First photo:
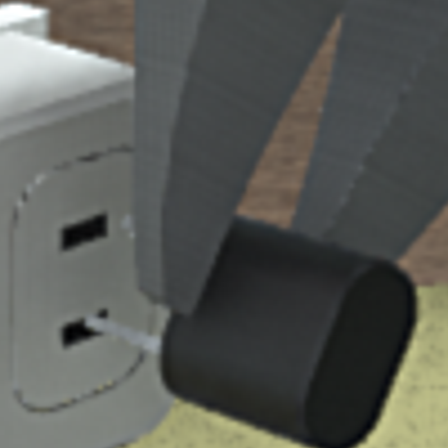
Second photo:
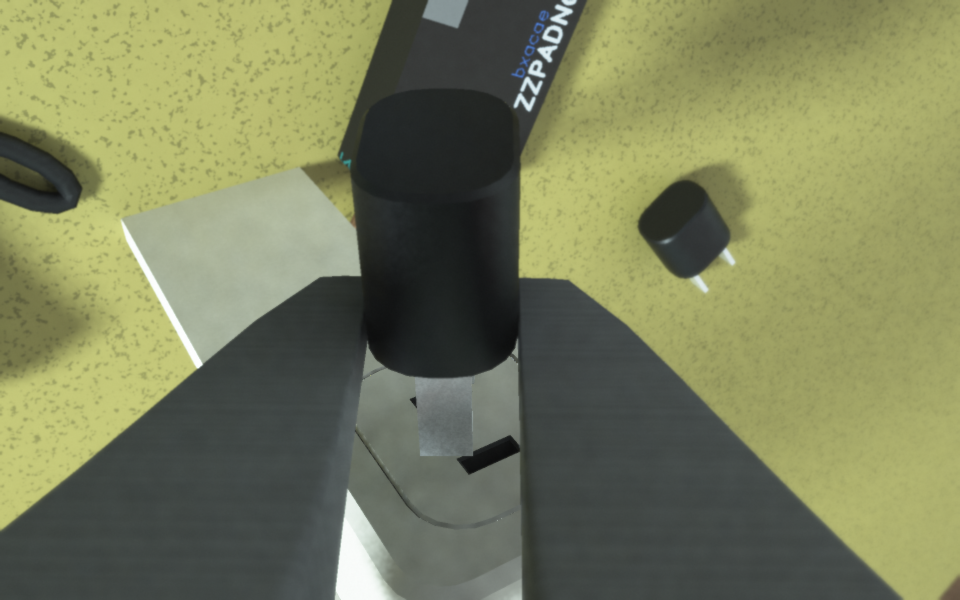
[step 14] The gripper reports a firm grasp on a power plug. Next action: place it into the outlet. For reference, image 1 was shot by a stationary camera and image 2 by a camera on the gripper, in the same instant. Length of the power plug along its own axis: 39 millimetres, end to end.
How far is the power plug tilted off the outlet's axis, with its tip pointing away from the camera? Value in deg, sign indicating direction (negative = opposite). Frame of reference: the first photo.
0
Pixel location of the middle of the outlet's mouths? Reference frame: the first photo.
(84, 281)
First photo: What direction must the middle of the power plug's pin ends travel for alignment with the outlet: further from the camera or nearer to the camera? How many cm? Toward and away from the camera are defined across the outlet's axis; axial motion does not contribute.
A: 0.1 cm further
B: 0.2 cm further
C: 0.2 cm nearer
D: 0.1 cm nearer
C
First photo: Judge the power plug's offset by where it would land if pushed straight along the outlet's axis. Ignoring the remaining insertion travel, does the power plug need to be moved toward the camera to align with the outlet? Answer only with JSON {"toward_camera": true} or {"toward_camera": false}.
{"toward_camera": true}
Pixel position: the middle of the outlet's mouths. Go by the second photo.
(464, 423)
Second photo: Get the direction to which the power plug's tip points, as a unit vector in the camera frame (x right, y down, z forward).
[0.01, 0.79, 0.61]
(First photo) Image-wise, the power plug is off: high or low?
High
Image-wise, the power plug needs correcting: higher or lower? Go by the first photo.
Lower
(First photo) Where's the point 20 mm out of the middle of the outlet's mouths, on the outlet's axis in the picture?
(202, 323)
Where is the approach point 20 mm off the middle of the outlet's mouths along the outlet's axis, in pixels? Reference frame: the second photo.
(459, 301)
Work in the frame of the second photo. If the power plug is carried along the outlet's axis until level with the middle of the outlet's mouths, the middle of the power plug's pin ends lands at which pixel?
(449, 435)
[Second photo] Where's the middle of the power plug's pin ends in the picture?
(448, 416)
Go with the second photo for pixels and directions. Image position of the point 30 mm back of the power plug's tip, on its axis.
(440, 215)
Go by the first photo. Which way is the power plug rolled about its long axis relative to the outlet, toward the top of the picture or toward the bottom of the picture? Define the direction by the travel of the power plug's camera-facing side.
Up
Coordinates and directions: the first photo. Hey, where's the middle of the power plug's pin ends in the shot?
(118, 276)
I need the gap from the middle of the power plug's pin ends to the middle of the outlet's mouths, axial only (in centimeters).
0.3 cm
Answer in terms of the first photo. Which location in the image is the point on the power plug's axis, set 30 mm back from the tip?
(300, 339)
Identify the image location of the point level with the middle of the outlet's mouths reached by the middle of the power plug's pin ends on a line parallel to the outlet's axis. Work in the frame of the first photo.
(99, 269)
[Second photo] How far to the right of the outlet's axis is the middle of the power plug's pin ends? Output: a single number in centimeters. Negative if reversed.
-0.2
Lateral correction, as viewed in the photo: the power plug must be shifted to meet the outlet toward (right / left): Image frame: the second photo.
Right
